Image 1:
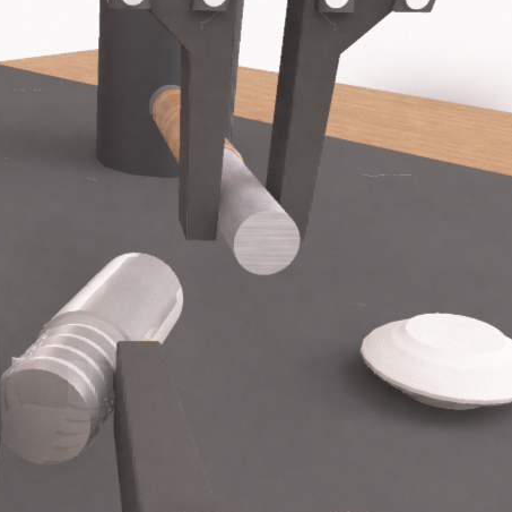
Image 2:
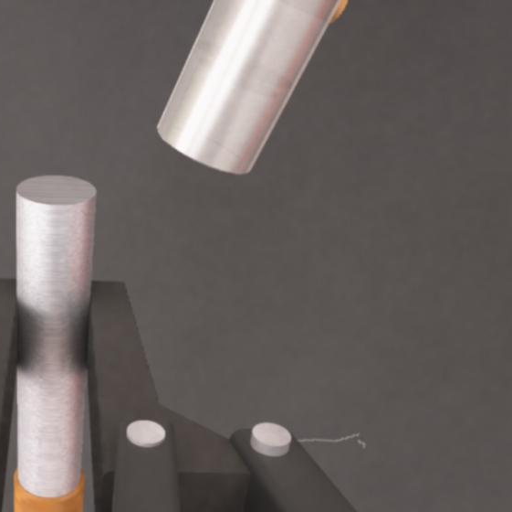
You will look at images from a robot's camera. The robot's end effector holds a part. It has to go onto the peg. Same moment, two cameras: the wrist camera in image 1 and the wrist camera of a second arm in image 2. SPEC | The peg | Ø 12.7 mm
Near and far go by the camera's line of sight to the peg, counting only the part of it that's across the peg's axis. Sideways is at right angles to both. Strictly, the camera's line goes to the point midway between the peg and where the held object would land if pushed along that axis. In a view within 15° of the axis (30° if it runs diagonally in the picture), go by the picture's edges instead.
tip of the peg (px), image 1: (266, 243)
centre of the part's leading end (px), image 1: (138, 296)
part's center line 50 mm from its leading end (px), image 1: (53, 400)
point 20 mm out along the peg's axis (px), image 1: (290, 277)
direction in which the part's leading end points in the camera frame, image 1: [0.30, -0.38, 0.88]
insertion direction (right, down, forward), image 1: [-0.02, -0.43, 0.90]
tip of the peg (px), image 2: (56, 189)
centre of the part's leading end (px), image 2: (203, 149)
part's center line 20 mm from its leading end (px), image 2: (261, 30)
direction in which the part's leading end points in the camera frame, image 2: [-0.36, 0.78, 0.52]
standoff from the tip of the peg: 0.4 cm
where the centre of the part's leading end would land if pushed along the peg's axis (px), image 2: (200, 173)
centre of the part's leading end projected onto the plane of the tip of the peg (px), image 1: (137, 288)
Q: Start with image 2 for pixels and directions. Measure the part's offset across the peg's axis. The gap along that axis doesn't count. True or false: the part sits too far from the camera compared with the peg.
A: True
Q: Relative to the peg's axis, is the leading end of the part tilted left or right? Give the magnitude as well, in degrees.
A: left, 18.6°
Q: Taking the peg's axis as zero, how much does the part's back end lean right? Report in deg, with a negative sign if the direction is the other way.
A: 18.6
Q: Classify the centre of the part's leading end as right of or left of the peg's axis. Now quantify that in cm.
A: right, 2.3 cm
